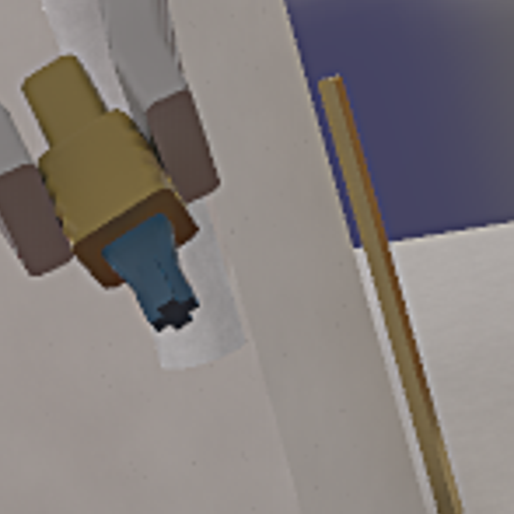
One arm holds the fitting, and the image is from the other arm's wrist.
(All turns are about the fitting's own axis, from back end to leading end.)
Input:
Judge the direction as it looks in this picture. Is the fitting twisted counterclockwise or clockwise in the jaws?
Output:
counterclockwise
